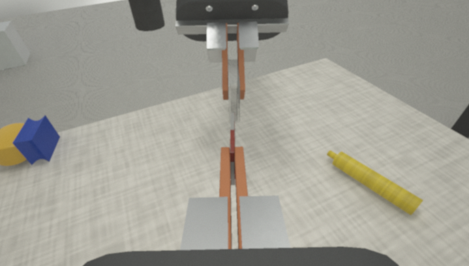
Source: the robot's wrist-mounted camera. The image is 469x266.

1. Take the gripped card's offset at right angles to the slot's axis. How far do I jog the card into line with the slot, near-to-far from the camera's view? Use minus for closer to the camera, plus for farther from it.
+2.3 mm
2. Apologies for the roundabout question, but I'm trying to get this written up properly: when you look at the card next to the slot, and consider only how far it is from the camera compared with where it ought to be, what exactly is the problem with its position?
It's too close to the camera
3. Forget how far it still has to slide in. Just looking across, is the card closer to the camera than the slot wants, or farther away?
closer
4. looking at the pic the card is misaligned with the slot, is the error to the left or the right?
to the left
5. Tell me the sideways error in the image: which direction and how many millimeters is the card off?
Left, 1.3 mm
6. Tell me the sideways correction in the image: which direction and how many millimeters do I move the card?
Right, 1.3 mm
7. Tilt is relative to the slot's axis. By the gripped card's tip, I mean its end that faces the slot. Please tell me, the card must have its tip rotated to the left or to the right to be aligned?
To the left.
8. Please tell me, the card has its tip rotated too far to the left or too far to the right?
Too far to the right.
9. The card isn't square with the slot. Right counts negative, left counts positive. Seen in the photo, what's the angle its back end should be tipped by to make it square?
-2°
